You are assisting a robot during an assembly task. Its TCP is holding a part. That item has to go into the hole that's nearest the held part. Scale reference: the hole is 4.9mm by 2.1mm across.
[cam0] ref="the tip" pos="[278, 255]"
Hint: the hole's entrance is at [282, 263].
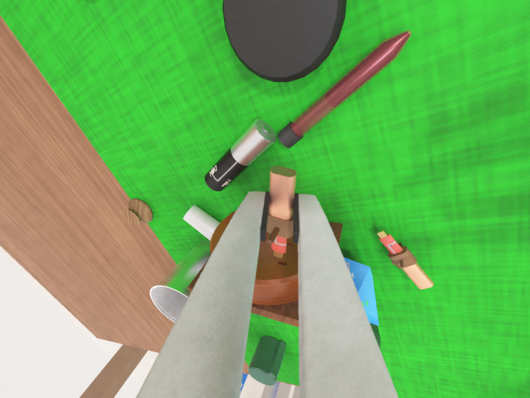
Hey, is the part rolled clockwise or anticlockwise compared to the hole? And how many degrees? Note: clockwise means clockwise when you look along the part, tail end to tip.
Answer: Unclear from this view: somewhere between 32° clockwise and 5° anticlockwise. I'd look again from closer, or from another side.
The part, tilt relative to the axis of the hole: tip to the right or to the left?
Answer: left
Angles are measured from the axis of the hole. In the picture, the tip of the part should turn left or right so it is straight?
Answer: right
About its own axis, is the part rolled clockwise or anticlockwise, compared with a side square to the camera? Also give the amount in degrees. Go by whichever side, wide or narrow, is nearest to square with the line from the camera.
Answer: Unclear from this view: probably between 39° clockwise and 2° clockwise. A closer look or another angle would help.
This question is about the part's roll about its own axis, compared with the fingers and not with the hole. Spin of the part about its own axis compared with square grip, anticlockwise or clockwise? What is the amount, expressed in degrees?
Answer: Hard to tell from this view: somewhere between 39° clockwise and 2° clockwise. I'd look again from closer, or from another side.
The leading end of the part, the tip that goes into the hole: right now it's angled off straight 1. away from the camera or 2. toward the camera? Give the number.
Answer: 1
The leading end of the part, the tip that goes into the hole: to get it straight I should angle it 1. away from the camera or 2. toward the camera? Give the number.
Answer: 2
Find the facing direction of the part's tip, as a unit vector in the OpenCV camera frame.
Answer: [-0.01, 0.78, 0.63]
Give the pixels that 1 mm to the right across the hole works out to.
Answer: 1.8
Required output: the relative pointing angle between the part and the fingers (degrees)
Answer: 90°
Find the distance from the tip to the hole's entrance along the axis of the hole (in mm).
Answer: 5.3 mm
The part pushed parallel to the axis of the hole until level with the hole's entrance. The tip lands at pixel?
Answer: [278, 262]
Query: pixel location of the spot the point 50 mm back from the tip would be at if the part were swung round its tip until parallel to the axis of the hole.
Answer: [270, 172]
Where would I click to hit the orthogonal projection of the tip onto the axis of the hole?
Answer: [281, 256]
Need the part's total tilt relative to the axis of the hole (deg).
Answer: 9°
